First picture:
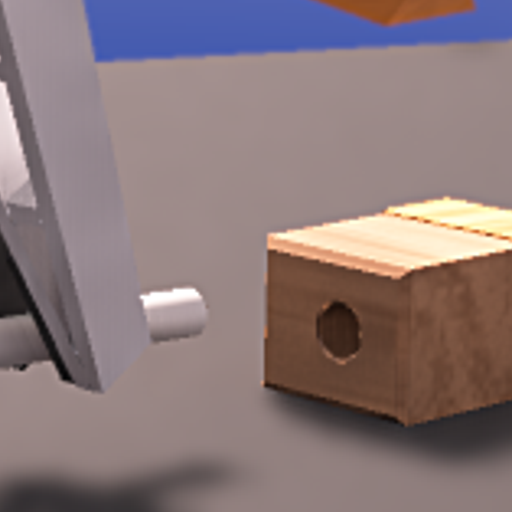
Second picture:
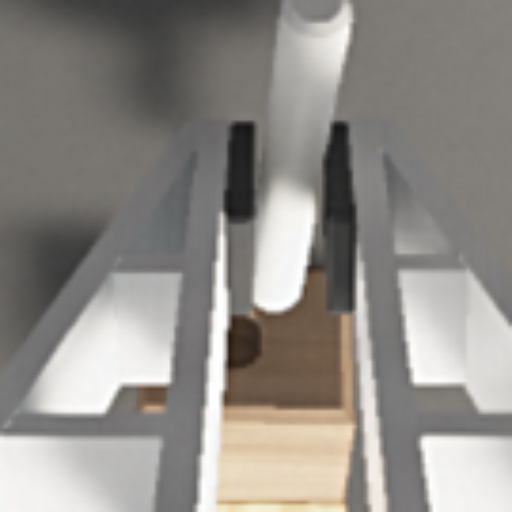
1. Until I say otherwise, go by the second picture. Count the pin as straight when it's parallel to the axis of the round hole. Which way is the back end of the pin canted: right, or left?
It's canted right.

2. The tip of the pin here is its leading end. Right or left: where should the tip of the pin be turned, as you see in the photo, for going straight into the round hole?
right

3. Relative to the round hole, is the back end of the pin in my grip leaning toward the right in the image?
Yes

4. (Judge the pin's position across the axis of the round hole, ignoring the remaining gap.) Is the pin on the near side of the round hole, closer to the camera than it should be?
Yes

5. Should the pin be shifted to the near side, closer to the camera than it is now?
No

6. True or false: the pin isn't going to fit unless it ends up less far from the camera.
False

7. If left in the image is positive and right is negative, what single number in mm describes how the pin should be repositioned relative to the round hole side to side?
+3.9 mm
